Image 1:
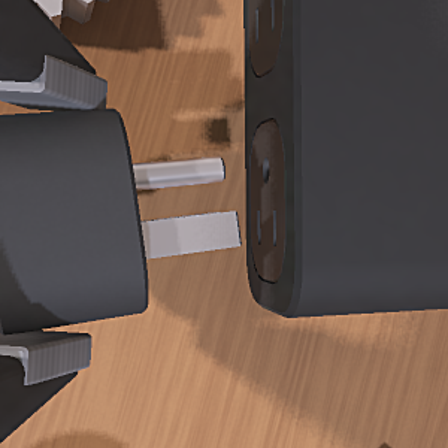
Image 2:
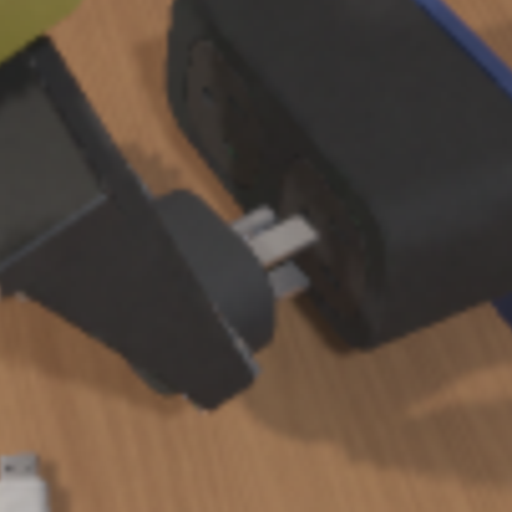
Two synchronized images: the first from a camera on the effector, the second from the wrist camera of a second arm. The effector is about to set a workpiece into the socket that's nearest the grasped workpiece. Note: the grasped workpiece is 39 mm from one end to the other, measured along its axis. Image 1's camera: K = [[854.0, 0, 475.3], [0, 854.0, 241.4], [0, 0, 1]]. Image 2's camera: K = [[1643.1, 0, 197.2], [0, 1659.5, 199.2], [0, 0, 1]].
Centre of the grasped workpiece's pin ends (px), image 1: (227, 200)
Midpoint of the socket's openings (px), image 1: (266, 201)
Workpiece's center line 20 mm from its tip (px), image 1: (110, 213)
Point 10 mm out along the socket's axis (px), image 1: (212, 201)
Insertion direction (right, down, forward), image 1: [0.89, -0.02, 0.46]
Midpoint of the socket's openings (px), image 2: (320, 237)
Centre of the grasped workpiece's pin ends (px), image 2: (288, 235)
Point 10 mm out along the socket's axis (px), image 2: (278, 253)
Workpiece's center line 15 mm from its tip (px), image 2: (228, 264)
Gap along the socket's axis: 0.0082 m
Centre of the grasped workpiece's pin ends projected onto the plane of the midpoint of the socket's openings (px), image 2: (323, 222)
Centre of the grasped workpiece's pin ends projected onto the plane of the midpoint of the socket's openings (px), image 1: (272, 200)
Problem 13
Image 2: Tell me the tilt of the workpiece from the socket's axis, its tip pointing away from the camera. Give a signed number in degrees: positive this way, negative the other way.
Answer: 5
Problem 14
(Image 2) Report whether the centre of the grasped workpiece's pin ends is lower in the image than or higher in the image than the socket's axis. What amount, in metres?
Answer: 0.0027 m higher
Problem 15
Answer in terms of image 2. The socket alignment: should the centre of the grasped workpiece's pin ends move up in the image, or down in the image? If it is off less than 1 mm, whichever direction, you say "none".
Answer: Down
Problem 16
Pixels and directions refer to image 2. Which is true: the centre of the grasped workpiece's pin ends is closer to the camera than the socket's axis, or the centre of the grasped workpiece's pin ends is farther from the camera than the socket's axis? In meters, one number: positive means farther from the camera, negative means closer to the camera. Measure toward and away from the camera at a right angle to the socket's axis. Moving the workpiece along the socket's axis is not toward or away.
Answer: -0.0035
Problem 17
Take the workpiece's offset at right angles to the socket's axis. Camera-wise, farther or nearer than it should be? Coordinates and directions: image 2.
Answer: Nearer
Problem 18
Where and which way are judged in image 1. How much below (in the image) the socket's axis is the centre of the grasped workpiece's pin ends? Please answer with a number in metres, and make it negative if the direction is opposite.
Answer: -0.0002
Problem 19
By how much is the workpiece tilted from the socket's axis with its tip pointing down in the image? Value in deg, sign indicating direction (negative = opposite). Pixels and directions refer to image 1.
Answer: -7
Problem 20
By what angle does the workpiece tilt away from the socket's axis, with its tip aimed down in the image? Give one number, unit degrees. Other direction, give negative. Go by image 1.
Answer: -7
